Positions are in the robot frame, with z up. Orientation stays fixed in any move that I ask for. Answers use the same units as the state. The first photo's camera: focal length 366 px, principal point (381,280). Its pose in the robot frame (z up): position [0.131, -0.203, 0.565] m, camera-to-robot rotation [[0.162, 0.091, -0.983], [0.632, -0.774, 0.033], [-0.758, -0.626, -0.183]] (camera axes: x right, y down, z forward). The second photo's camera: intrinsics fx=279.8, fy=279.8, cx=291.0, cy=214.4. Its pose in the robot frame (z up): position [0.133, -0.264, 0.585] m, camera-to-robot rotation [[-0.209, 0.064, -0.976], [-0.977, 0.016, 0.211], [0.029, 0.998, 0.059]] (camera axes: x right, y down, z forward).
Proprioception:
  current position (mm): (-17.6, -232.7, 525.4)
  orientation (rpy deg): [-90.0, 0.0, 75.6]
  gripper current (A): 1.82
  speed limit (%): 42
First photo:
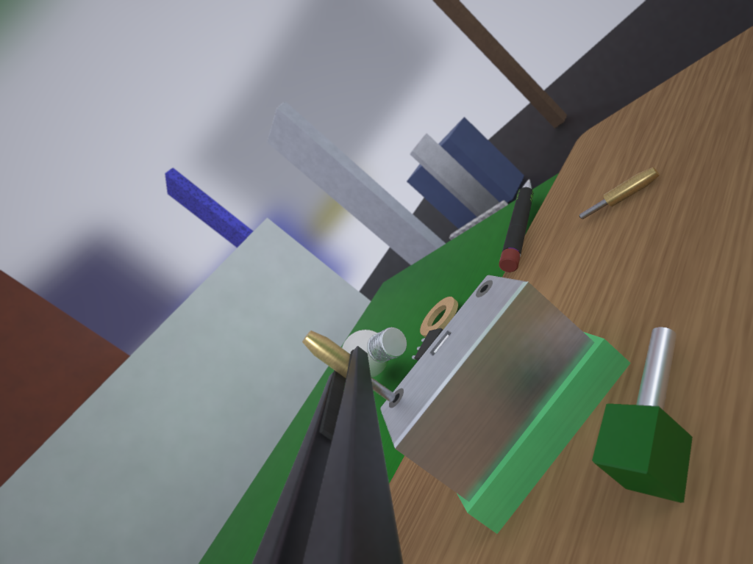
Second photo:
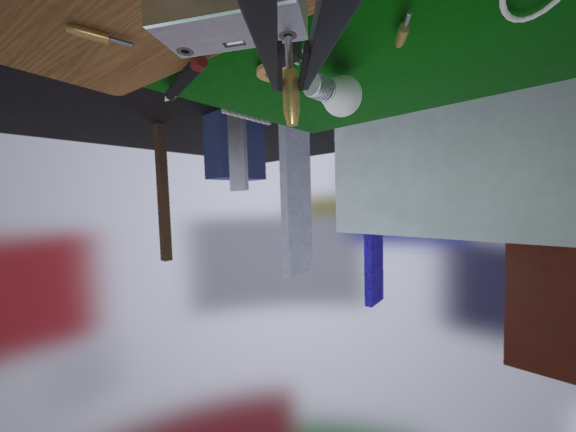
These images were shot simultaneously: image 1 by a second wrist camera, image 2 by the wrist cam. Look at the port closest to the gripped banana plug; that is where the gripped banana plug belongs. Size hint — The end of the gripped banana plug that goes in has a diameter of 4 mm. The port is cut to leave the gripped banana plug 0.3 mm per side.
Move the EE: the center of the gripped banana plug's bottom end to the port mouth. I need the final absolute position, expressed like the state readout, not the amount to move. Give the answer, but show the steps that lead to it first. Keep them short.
Now at (-17.6, -232.7, 525.4)
Move by (-2.1, 0.6, -1.7)
x: -17.6 - 2.1 = -19.7
y: -232.7 + 0.6 = -232.1
z: 525.4 - 1.7 = 523.7
=> (-19.7, -232.1, 523.7)
